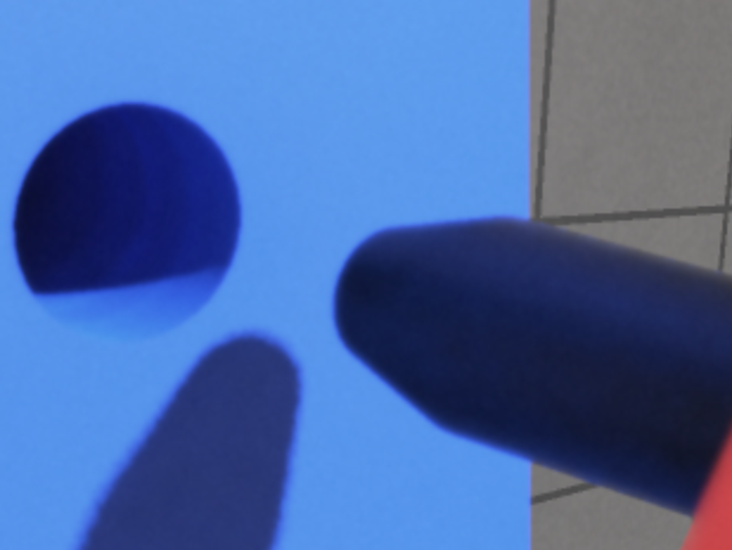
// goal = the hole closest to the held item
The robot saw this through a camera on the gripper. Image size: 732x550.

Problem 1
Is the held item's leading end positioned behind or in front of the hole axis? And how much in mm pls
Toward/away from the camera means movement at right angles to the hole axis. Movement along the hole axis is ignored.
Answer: Behind, 9.4 mm
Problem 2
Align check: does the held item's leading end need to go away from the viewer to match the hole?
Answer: No
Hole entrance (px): (134, 223)
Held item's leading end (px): (392, 296)
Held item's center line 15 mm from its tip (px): (622, 367)
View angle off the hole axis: 37.3°
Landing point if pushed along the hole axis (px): (295, 267)
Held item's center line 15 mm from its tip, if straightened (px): (622, 367)
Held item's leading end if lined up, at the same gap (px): (236, 255)
